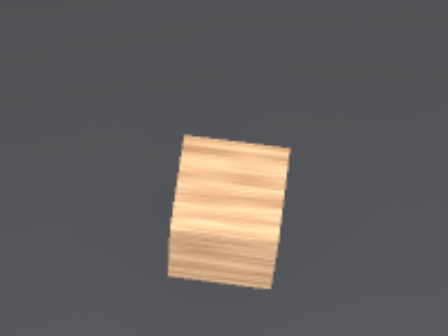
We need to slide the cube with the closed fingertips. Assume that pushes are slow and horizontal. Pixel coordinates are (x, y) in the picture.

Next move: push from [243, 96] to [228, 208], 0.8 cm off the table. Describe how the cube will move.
It slides along with almost no turn.
